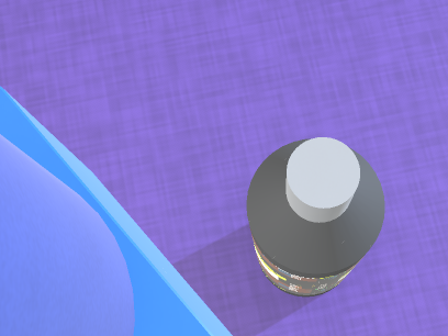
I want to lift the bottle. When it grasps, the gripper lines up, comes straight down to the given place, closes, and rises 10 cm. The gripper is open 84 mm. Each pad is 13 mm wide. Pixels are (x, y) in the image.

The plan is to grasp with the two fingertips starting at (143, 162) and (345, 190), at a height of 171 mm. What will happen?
A finger hits the bottle on the way in.
